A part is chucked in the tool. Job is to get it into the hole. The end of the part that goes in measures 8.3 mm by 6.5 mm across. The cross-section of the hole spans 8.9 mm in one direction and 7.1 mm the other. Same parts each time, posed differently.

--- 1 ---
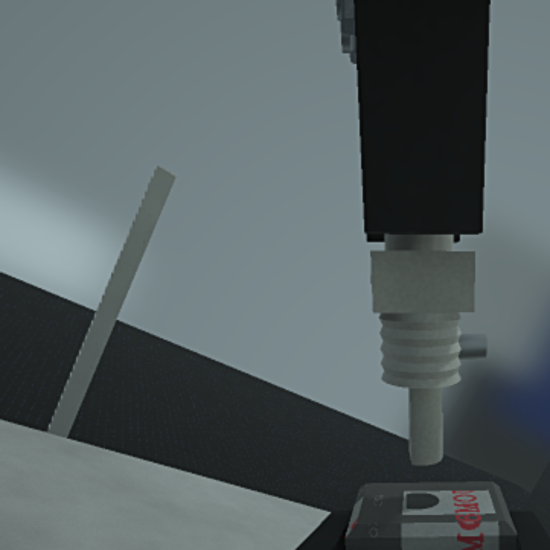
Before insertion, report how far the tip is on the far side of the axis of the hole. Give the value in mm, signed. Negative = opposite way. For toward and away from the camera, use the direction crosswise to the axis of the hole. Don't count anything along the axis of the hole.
+0.9
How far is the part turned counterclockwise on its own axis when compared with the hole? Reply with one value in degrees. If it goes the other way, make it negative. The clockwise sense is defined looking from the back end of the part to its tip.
+5
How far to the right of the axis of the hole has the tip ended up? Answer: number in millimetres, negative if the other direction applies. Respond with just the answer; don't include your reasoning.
+1.0
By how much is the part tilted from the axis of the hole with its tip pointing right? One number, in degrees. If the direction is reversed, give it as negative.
0
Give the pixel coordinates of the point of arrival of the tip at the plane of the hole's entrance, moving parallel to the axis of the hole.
(422, 499)

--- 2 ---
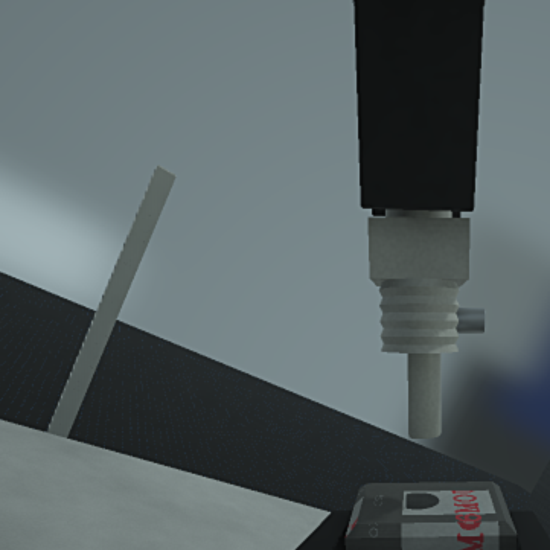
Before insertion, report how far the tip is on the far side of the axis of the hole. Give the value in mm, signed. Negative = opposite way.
+2.2
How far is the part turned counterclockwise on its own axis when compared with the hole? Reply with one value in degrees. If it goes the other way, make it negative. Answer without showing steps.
+1
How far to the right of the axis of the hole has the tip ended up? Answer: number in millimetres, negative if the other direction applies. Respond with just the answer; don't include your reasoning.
+0.7
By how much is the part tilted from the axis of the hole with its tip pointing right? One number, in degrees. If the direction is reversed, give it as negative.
0
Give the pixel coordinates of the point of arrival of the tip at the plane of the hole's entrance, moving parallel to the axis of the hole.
(421, 496)

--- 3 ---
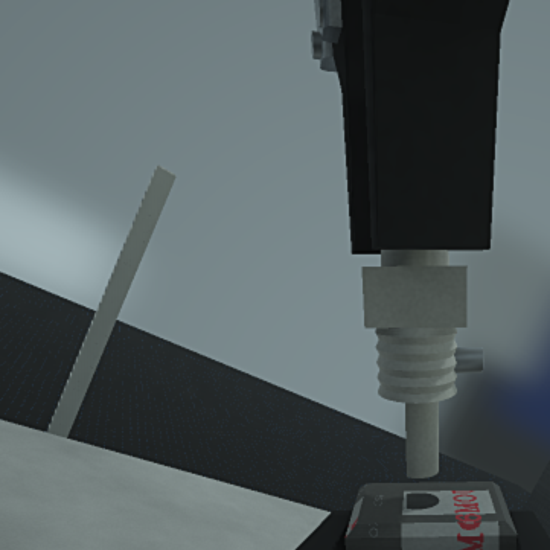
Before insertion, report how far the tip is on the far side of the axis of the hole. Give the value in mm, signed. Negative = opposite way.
0.0
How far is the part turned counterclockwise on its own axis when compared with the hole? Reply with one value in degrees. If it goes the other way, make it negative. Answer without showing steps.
0
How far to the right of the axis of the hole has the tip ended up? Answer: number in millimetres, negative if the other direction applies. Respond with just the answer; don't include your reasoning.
+0.3
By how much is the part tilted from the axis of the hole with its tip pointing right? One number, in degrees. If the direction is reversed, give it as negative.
0
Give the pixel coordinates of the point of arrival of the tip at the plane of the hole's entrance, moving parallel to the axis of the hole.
(419, 500)

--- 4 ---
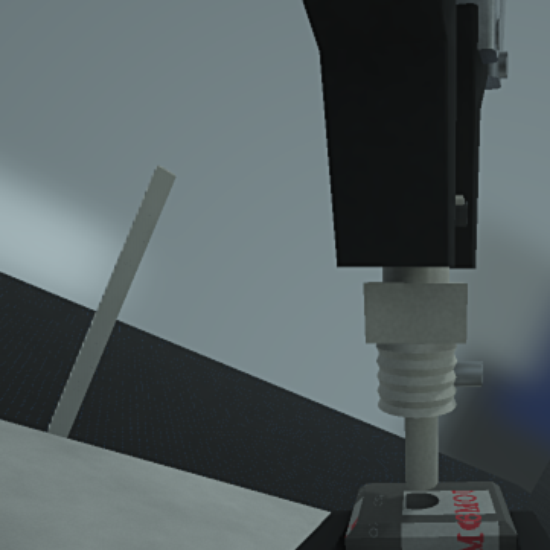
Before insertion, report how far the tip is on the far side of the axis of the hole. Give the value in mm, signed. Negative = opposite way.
0.0
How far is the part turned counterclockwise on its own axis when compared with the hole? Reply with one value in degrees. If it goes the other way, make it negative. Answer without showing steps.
0
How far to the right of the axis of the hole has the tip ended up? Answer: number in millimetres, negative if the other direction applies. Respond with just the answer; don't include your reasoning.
0.0
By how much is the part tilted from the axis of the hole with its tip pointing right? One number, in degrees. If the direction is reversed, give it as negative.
-1
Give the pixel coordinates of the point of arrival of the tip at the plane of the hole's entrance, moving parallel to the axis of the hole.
(417, 500)

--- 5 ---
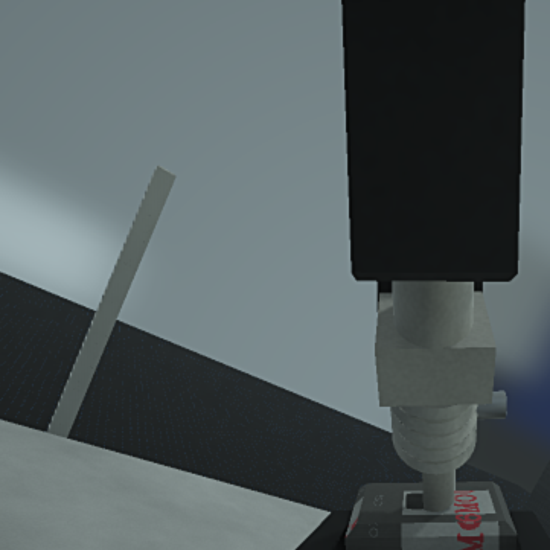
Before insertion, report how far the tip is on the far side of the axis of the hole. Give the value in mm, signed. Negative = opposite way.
-2.4
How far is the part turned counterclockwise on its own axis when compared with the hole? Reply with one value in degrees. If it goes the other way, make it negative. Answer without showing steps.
+1
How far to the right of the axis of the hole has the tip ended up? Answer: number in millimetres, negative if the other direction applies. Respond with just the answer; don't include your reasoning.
+3.4
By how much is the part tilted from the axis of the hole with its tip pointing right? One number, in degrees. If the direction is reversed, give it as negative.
0
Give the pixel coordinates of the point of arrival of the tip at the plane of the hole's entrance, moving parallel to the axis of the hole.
(434, 505)
